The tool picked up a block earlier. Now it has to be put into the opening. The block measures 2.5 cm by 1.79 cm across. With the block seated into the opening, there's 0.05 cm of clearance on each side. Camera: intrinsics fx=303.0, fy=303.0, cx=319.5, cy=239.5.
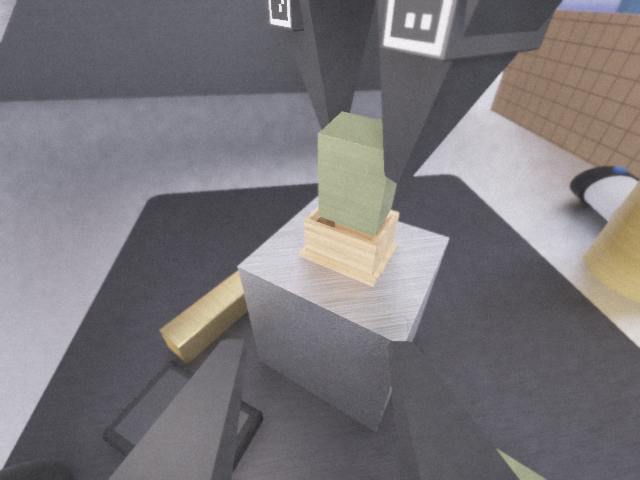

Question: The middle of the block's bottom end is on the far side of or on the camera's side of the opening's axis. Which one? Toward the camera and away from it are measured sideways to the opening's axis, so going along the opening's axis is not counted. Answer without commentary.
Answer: Camera's side
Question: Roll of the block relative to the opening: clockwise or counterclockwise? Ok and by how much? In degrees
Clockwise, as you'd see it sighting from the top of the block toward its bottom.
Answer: Counterclockwise, 2 degrees
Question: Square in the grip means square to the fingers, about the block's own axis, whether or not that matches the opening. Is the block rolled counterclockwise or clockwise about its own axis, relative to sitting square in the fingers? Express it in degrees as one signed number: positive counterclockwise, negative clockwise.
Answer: 31
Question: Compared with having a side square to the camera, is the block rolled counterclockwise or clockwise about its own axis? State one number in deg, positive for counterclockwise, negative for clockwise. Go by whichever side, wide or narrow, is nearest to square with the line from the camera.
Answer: -20
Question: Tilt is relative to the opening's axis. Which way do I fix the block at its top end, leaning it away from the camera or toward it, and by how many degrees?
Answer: Away from the camera, 8°
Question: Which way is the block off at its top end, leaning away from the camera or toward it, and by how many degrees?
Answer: Toward the camera, 8°
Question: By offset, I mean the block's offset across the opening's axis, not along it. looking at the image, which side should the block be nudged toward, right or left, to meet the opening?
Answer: left
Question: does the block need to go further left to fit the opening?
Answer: yes
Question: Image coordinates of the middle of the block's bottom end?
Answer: (355,213)
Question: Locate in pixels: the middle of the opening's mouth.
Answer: (352,216)
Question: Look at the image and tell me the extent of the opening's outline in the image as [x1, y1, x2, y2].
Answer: [315, 197, 388, 237]
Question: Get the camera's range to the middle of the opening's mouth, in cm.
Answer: 13.2 cm
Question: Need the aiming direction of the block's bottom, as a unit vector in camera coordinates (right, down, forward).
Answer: [0.00, 0.67, 0.74]
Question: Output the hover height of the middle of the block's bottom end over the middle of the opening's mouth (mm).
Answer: 3.3 mm
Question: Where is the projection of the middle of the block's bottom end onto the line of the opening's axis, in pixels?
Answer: (352,209)
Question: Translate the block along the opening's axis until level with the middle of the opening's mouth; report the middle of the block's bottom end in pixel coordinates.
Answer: (354,219)
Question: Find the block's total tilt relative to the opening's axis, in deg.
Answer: 8 degrees
